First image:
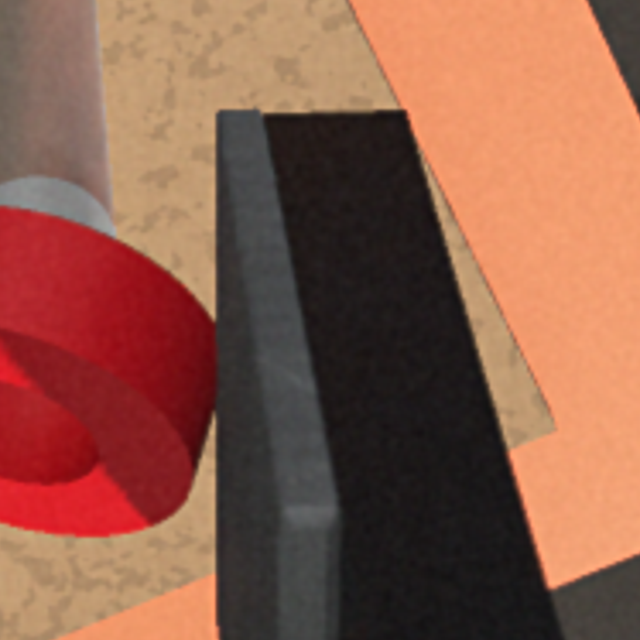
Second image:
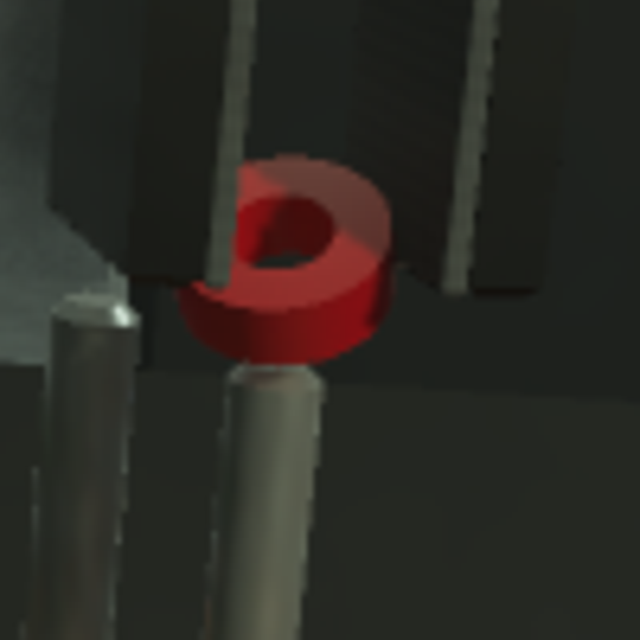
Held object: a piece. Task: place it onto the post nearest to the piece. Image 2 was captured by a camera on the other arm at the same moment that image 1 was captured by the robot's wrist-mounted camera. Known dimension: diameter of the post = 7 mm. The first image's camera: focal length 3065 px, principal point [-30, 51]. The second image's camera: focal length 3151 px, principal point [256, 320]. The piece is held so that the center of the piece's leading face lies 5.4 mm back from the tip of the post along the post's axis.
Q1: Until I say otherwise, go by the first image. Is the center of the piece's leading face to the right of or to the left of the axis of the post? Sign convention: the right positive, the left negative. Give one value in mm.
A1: 0.3
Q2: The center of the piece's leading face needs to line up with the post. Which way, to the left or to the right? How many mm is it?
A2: 0.3 mm left
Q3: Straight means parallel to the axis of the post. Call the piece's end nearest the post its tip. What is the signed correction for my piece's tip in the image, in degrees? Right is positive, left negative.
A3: -18.1°
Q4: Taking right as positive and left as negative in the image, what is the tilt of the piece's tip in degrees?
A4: 18.1°
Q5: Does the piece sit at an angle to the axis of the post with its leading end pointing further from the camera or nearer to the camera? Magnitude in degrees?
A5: 28.5° nearer
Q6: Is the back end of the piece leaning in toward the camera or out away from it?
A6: away
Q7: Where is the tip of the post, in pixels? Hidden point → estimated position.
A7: [37, 260]
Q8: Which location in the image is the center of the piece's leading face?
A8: [45, 315]
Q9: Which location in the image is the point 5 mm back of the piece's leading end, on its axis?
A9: [11, 414]
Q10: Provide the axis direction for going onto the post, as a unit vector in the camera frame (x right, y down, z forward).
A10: [0.01, -0.40, 0.91]
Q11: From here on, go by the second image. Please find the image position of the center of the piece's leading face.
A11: [286, 291]
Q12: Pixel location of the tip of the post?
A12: [277, 364]
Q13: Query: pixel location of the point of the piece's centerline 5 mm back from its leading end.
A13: [281, 240]
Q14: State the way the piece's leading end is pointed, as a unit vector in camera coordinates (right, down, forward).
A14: [0.09, 0.71, 0.70]
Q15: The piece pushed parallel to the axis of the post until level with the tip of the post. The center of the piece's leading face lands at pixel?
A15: [279, 363]
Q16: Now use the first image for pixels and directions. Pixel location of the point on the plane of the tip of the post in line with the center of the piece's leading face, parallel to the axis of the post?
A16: [43, 255]
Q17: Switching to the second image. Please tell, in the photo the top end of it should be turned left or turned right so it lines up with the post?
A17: right
